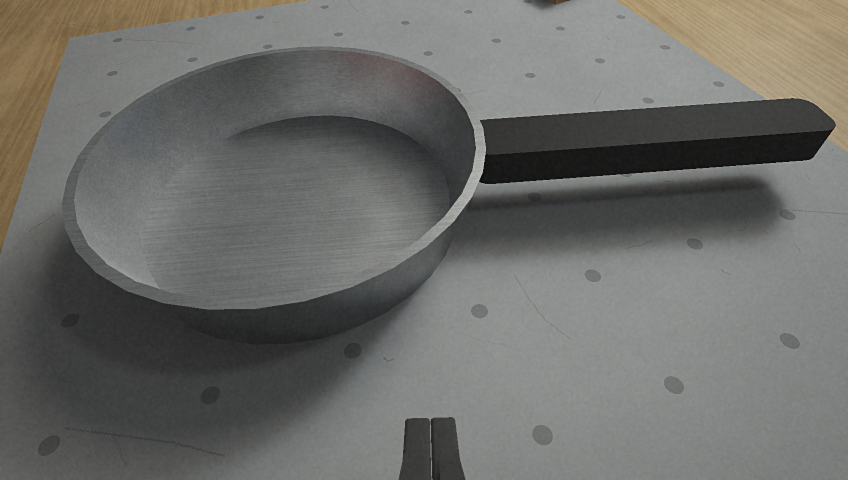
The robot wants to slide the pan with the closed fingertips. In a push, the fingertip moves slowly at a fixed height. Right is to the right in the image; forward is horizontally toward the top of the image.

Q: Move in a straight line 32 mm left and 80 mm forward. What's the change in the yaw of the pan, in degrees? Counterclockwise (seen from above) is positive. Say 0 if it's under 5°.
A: 0

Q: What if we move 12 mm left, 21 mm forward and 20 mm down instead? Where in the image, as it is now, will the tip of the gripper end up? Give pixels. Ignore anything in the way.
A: (388, 393)
